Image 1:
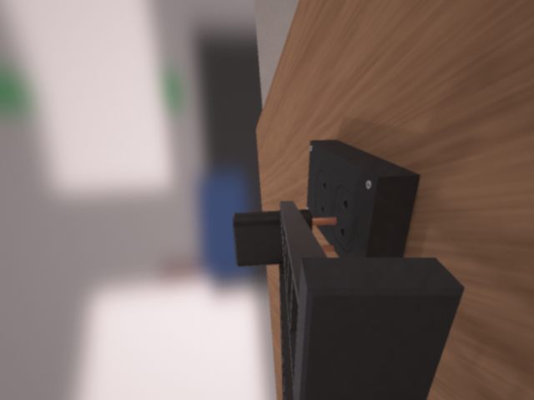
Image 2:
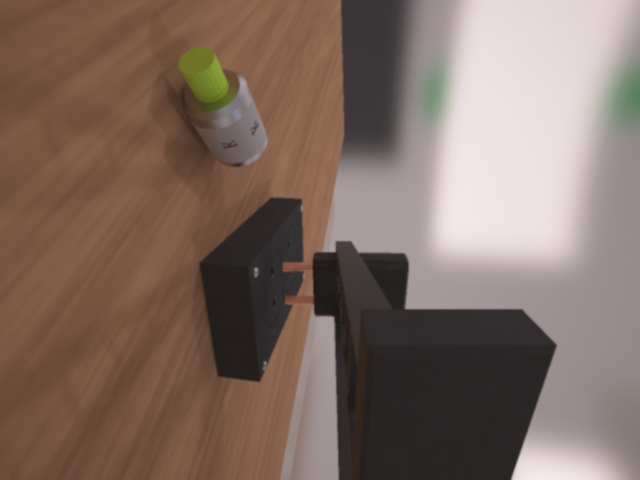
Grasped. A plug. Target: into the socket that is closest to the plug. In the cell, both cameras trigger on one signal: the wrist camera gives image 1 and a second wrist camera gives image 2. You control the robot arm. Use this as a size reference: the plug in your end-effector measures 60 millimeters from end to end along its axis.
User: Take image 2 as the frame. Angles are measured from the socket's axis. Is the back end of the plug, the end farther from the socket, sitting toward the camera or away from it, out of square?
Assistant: Away from it

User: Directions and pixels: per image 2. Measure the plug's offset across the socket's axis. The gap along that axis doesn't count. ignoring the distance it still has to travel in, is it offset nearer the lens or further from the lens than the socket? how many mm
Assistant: nearer the lens, 9 mm

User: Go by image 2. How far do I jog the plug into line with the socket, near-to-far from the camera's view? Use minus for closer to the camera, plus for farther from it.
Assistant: +9 mm

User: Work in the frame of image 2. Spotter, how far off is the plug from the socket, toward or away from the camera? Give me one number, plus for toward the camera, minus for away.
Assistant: +9 mm

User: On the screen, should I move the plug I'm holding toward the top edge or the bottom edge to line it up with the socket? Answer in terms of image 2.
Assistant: bottom

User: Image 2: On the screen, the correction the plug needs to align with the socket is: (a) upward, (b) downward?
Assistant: (b) downward

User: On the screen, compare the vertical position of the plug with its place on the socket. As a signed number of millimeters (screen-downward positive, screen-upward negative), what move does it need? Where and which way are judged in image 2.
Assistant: +3 mm

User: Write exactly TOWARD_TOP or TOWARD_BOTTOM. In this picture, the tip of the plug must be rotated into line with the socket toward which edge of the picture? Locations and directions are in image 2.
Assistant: TOWARD_TOP

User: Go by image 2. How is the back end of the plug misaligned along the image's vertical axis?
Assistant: Tilted up
